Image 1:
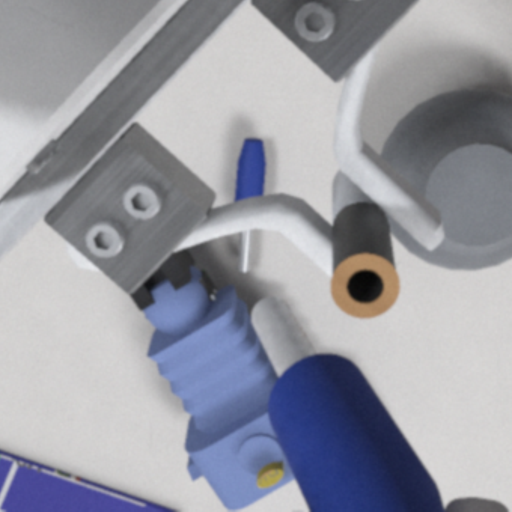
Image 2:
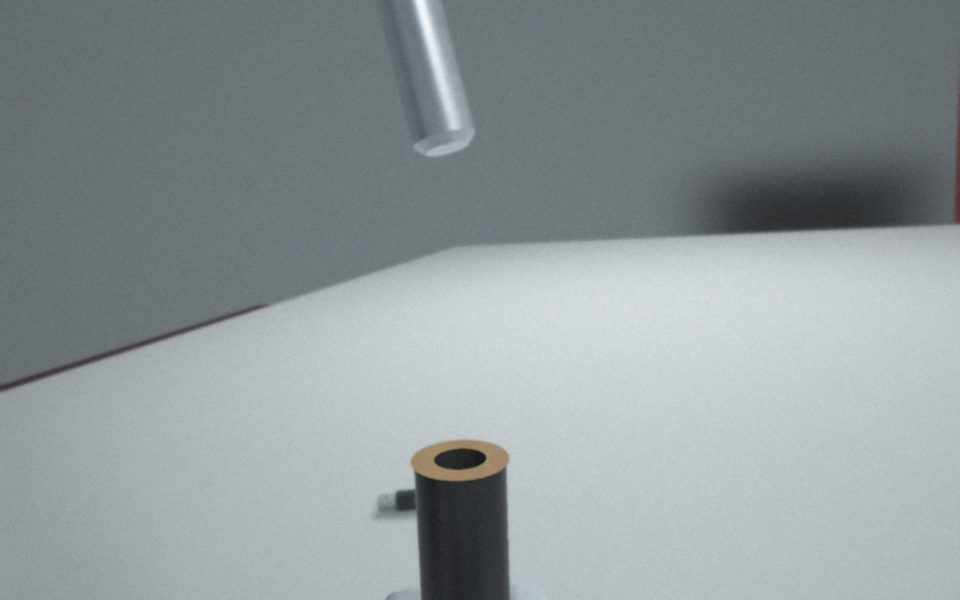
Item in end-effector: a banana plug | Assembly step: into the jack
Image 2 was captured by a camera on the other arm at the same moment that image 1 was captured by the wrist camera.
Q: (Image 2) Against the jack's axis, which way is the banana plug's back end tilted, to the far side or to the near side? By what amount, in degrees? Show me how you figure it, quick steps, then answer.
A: If it were straight, the banana plug would be seen about 92° from end-on
It's seen about 102° from end-on
Its back end leans 102 - 92 = 10° to the far side, so its leading end points to the near side
So: far side, 10 degrees
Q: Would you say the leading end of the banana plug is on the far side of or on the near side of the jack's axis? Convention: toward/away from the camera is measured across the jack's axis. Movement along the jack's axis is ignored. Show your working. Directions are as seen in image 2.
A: Image 2: leading end at (446, 149), jack at (460, 459)
Image 1: leading end at (269, 312), jack at (365, 286)
Let g be the gap along the axis, d the offset away from image 2's camera, and s the offset to the right in image 2
s ≈ -0.1 mm
In image 2 it looks 18.9 mm out along the axis: 0.92 g + 0.4 d = 18.9
In image 1 it looks -9.7 mm across the axis (right is positive): 0.67 d - 0.74 s = -9.7
Solving: g = 26.9 mm, d = -14.6 mm
So: near side
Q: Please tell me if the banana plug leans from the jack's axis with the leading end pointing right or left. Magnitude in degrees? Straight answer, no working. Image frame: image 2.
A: right, 12 degrees
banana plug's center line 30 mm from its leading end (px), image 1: (362, 481)
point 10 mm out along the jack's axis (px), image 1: (368, 323)
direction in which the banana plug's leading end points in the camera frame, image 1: [-0.32, -0.19, 0.93]
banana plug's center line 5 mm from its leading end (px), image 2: (426, 71)
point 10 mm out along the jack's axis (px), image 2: (455, 351)
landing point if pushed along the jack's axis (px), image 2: (462, 544)
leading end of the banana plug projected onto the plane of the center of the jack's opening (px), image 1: (281, 212)
